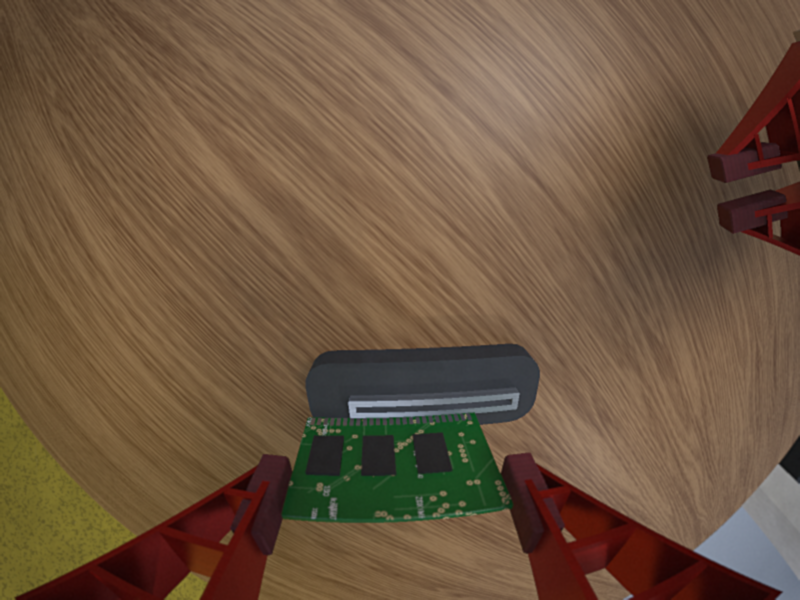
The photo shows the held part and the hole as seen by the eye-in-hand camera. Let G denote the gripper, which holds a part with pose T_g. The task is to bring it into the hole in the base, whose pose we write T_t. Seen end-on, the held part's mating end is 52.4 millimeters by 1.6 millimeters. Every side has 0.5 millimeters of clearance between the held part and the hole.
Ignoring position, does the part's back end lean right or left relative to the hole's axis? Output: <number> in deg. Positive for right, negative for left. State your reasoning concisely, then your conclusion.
Leading end at [391, 418]
30 mm back along its center line: [396, 492]
If it were straight, that would be at [390, 492]
The difference has a component of 6.2 px right
At about 4.22 px/mm, that's 6.2 / 4.22 = 1.5 mm
Its back end leans asin(1.5 / 30) = 3° that way, so its leading end points left
Answer: +3
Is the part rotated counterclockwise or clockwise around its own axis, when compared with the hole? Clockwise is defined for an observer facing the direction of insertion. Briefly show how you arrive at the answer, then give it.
Across its leading end, its midline runs from [310, 419] to [472, 413]
Matched to the hole, that would run from [310, 420] to [472, 412]
So it's rolled about 2° clockwise
Answer: Clockwise
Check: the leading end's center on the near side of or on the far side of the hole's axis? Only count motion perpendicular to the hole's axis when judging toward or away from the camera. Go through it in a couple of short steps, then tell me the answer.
Leading end at [391, 418], hole at [435, 407]
Gap along the axis ≈ 7.6 mm
Pushed straight in, it lands at [391, 404]
Its miss has a component of 6.8 px to the near side
Scale that way ≈ 2.41 px/mm
Offset = 6.8 / 2.41 = 2.8 mm
Answer: Near side
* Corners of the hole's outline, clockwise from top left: [355, 406], [512, 398], [511, 404], [356, 413]
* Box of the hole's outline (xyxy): [355, 398, 512, 413]
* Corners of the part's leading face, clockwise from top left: [309, 417], [472, 411], [471, 415], [310, 421]
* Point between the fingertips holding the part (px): [396, 473]
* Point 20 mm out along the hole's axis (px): [443, 447]
